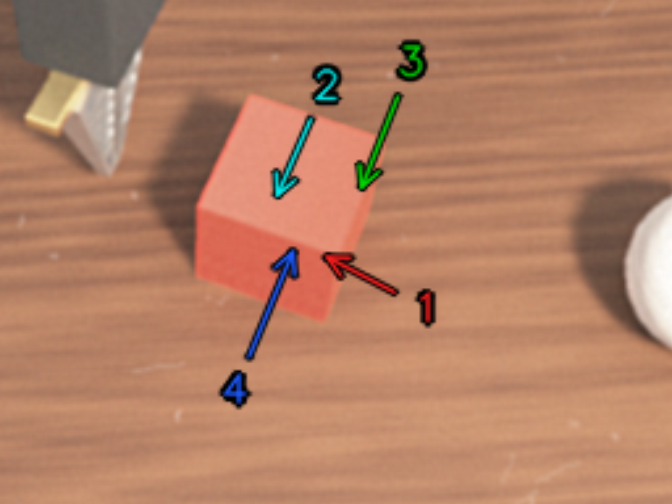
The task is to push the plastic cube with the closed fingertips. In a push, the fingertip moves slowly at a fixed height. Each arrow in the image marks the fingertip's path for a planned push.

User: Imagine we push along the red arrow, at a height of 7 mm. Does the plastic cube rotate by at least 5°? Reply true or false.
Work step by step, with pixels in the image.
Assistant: The push goes from [394, 292] to [327, 257].
In the image, it goes mostly left.
The center of mass is at [287, 210]. Projected to the push's height, it's at [284, 236].
The push's line passes through the center of mass.
Pushing left, through the center of mass, slides it with almost no turn.
Answer: false
